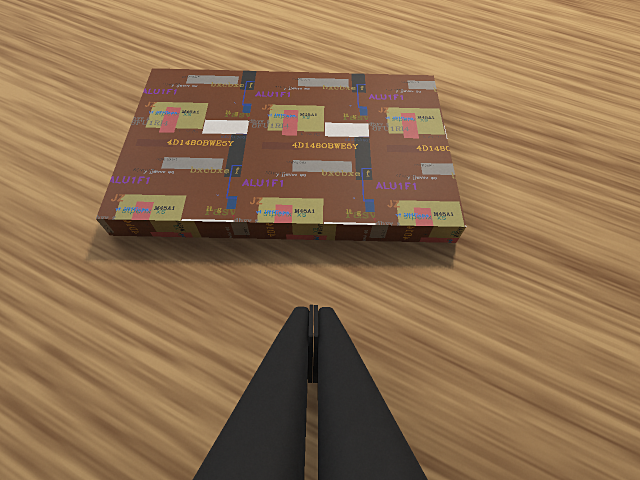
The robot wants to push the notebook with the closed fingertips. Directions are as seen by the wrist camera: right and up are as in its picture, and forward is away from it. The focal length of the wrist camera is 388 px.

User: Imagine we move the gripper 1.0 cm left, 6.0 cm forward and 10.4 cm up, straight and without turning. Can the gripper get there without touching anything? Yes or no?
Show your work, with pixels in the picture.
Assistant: Path of the gripper's tip: (313, 325) to (295, 82)
Height above the table: 0.7 cm to 0.9 cm
After 3.4 cm, a finger hits the notebook at (310, 223).
Answer: No

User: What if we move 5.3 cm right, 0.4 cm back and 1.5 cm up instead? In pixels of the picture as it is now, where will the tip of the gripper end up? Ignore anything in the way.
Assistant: (482, 281)
